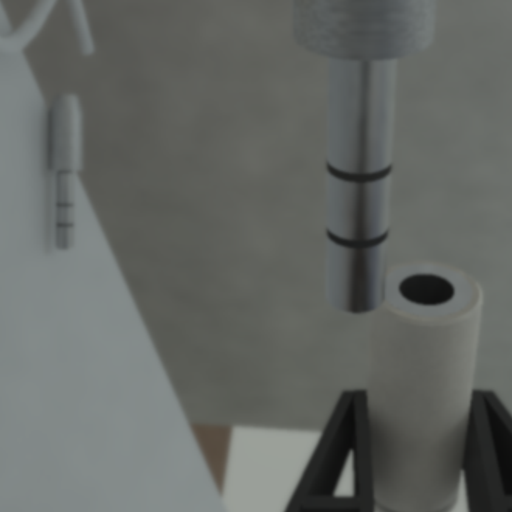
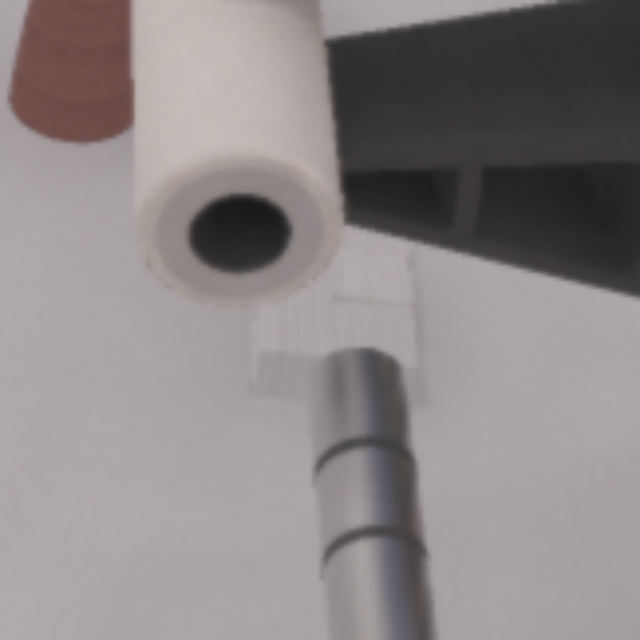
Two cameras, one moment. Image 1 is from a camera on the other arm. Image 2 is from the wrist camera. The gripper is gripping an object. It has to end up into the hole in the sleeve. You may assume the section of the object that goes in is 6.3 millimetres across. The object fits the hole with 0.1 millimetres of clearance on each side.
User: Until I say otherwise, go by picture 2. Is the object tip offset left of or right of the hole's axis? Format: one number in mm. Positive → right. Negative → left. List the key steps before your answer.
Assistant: Tip at [354, 373], hole at [239, 233]
Gap along the axis ≈ 3.6 mm
Pushed straight in, it lands at [350, 335]
Its miss has a component of 102.2 px right
Scale that way ≈ 15.61 px/mm
Offset = 102.2 / 15.61 = 6.5 mm
Answer: 6.5
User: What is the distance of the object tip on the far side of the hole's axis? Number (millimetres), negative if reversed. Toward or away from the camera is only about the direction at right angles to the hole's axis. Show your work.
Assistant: Picture 2: tip at [354, 373], hole at [239, 233]
Picture 1: tip at [355, 302], hole at [426, 289]
Let g be the gap along the axis, d the offset away from picture 2's camera, and s the offset to the right in picture 2
s ≈ 6.5 mm
In picture 2 it looks 9.4 mm out along the axis: 0.64 g + 0.77 d - 0.03 s = 9.4
In picture 1 it looks -2.1 mm out along the axis: 0.82 g - 0.14 d - 0.55 s = -2.1
Solving: g = 3.4 mm, d = 9.6 mm
Answer: 9.6
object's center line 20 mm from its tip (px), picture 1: [360, 135]
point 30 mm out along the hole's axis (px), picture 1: [446, 43]
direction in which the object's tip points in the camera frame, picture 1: [0.00, 0.84, 0.54]
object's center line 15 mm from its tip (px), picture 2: [372, 542]
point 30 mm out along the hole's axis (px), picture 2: [261, 588]
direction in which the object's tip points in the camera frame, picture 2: [0.01, -0.74, 0.67]
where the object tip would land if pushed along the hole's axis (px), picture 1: [354, 328]
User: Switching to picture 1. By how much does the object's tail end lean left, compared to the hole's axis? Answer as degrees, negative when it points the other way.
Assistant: 0
